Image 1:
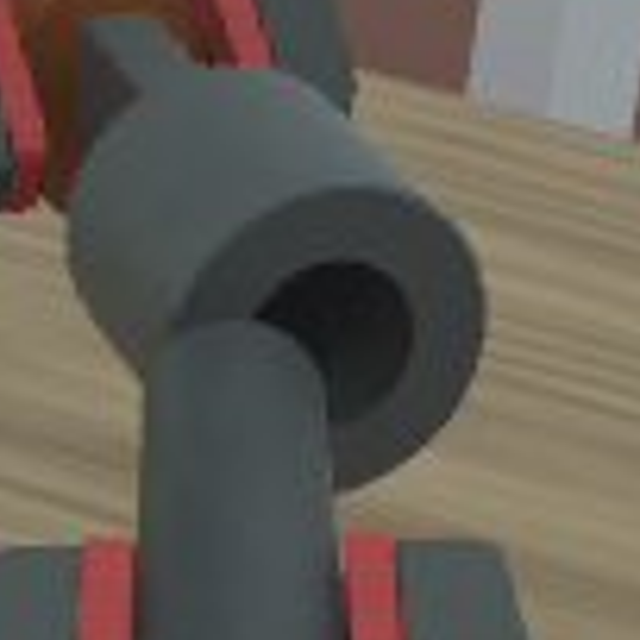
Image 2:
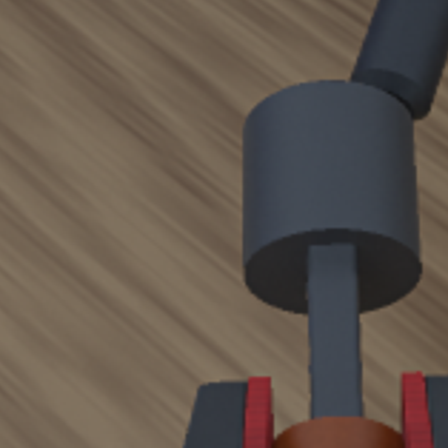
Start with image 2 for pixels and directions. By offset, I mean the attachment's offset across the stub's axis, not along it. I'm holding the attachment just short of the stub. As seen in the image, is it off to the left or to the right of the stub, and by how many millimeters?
To the left, 5 mm
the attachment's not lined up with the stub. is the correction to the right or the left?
to the right
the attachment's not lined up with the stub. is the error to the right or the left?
to the left
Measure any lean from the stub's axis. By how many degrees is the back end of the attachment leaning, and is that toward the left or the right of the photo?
18°, toward the right.
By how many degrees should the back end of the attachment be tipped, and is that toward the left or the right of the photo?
18°, toward the left.
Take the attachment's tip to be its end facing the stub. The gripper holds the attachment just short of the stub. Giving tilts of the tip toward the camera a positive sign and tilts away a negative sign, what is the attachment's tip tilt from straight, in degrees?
-6°
